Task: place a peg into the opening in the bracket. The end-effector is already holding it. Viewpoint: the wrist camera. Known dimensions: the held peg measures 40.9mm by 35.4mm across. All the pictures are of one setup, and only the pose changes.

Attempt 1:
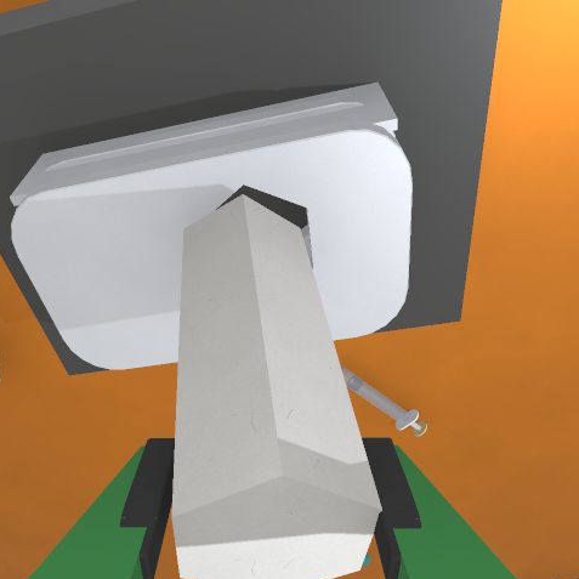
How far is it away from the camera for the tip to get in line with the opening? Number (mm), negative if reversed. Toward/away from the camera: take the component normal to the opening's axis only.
0.6
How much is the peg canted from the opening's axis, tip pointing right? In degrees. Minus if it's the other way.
-5
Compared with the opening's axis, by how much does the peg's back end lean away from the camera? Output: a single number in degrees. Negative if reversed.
-1

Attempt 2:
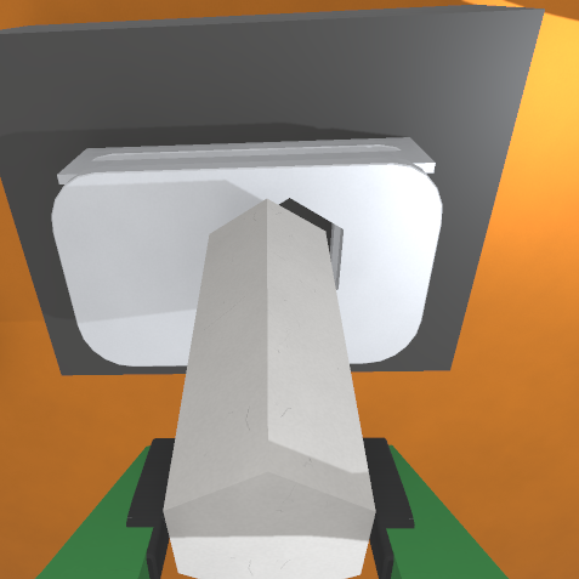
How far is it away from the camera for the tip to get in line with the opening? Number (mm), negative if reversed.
5.4
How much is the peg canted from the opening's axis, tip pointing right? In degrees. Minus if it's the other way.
0
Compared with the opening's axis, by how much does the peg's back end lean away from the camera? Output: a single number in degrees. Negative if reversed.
5

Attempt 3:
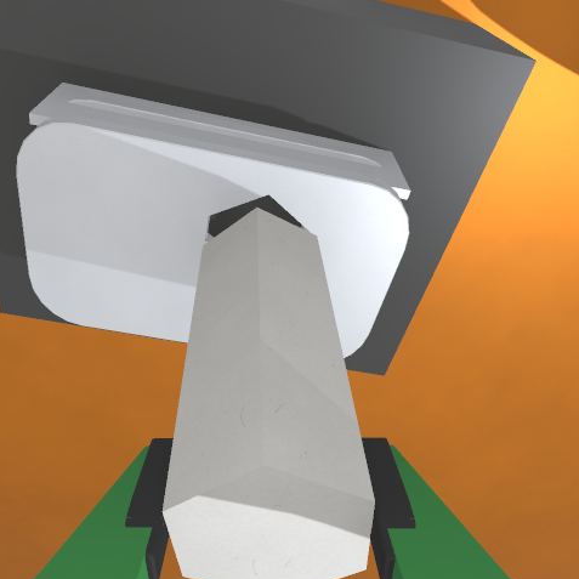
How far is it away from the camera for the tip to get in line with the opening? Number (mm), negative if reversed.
2.3
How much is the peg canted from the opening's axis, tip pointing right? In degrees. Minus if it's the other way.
-1
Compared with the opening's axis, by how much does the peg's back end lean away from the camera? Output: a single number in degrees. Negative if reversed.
-2

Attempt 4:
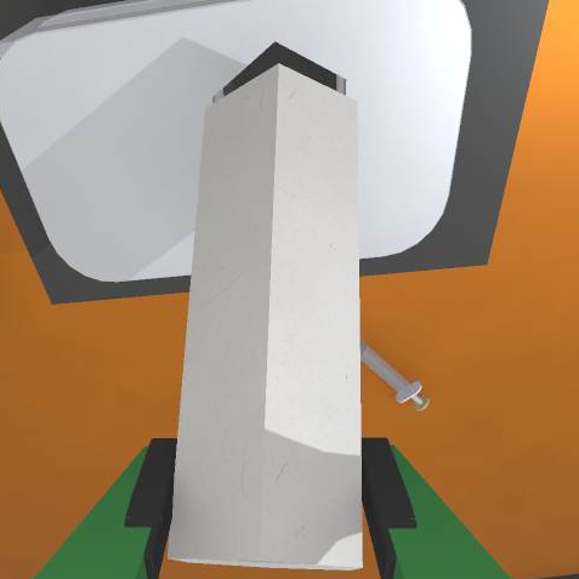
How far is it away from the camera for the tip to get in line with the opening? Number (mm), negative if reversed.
4.0
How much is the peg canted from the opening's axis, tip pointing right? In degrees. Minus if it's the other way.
3
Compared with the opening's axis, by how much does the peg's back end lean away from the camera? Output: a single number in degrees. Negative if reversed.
27

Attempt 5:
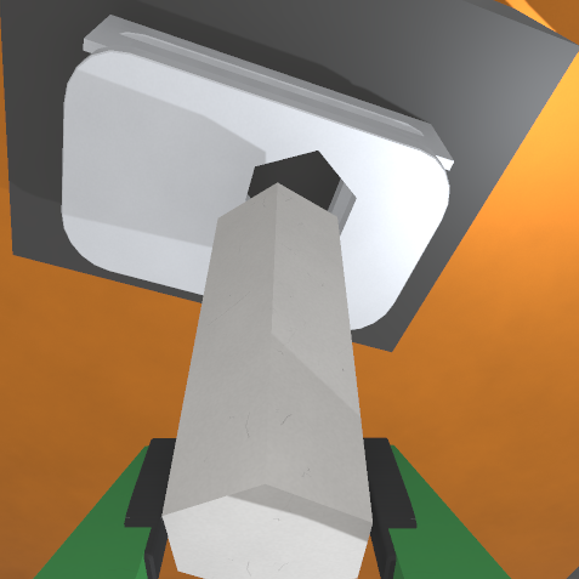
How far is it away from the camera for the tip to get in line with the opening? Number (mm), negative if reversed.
1.3
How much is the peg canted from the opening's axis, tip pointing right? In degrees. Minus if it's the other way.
2
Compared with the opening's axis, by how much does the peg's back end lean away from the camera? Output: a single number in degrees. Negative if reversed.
2

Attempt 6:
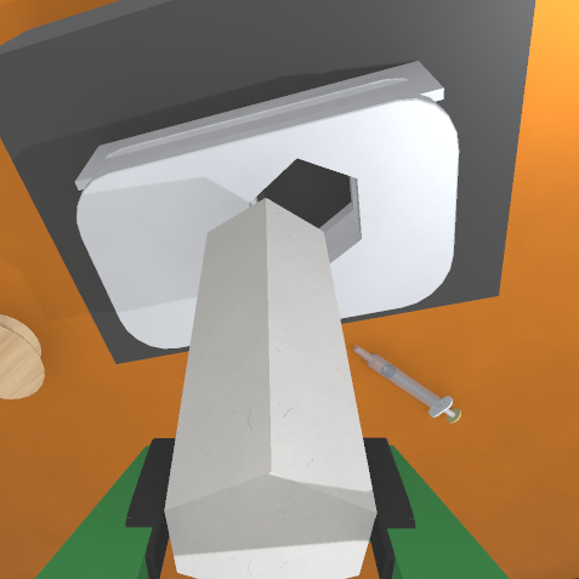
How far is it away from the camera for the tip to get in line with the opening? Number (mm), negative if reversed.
-1.5
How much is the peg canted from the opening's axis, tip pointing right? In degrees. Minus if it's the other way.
0
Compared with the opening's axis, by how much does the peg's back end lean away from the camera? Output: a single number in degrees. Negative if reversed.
0

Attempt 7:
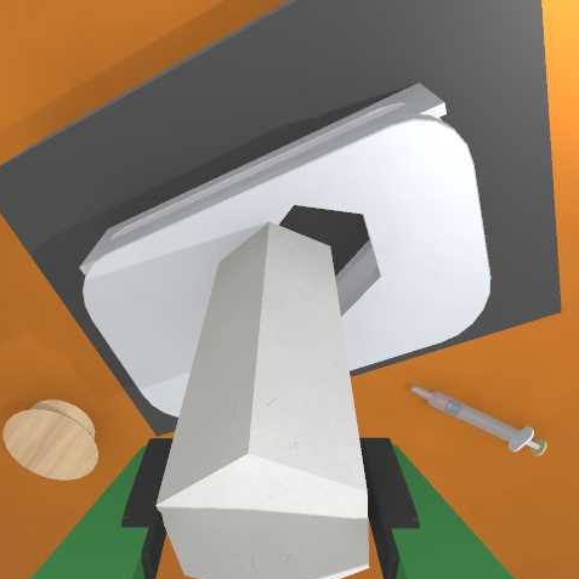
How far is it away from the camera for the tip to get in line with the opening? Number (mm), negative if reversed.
-4.9
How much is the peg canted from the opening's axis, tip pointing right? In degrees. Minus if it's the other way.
0
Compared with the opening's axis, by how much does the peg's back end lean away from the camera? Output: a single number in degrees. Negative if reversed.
0

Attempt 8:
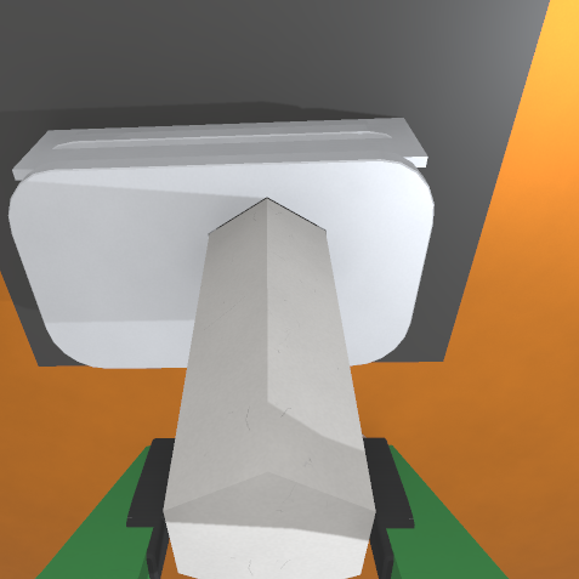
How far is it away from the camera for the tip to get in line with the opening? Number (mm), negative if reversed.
0.0
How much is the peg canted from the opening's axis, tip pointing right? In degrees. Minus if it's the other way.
0
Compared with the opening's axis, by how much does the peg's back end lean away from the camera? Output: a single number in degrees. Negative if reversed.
0
